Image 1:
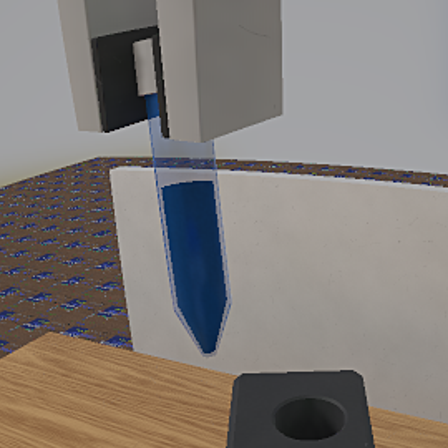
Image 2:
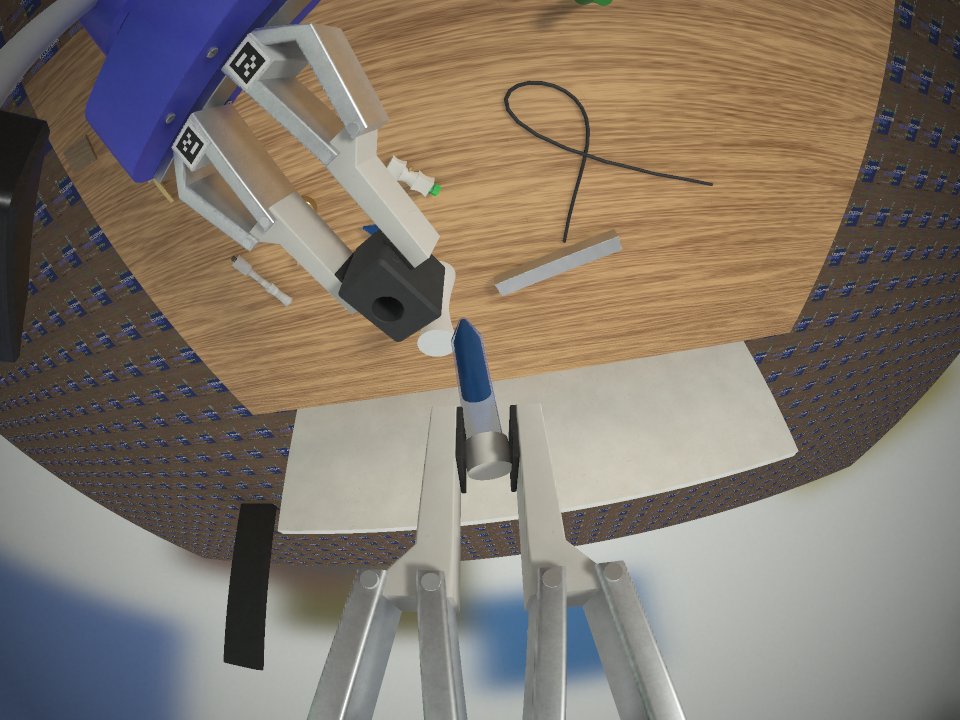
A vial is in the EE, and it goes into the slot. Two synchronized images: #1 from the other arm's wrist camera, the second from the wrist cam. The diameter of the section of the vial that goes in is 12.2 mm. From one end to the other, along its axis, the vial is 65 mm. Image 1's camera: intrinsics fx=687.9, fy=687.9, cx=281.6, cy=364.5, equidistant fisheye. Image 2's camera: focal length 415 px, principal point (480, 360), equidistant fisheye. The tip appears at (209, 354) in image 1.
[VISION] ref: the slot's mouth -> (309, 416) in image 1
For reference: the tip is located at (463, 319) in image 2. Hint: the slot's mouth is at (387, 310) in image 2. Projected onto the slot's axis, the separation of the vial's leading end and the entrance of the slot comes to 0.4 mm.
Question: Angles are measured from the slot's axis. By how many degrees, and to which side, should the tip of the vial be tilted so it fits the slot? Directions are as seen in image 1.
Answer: 2° to the left

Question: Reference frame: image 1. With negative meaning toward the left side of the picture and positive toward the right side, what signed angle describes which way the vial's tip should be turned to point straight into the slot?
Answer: -2°

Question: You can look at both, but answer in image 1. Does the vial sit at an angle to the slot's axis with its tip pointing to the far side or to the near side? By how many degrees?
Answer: near side, 10°

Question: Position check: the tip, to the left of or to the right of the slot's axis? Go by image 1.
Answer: left

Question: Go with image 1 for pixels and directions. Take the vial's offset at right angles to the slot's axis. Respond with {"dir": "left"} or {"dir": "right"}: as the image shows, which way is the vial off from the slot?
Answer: {"dir": "left"}

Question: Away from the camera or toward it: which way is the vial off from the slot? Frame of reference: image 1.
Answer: away

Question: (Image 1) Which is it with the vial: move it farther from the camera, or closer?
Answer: Move it closer to the camera, 24 mm.

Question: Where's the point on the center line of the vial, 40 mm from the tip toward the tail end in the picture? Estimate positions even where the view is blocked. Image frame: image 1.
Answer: (185, 165)

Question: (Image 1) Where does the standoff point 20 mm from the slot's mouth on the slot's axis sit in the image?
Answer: (307, 320)

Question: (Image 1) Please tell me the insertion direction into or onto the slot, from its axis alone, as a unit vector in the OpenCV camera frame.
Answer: [0.04, 0.85, 0.53]

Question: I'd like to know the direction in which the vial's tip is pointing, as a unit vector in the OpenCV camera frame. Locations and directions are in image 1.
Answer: [0.09, 0.92, 0.39]

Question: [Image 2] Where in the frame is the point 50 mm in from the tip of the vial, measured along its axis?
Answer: (483, 429)

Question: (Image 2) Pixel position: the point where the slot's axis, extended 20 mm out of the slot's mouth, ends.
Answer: (379, 345)

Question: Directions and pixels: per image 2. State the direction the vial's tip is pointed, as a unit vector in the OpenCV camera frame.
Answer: [-0.16, -0.78, 0.61]

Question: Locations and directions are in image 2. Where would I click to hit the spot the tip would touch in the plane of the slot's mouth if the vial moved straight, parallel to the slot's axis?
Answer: (463, 318)

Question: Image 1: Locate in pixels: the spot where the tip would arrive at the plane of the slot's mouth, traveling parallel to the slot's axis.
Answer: (209, 356)

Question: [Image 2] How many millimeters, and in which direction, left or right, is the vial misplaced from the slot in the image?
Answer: 30 mm, right

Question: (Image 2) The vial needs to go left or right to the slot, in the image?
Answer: Left

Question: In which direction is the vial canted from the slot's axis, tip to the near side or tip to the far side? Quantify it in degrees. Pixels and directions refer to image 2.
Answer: near side, 4°

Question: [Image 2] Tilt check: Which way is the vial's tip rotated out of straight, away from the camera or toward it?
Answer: The tip is rotated 4° toward the camera.
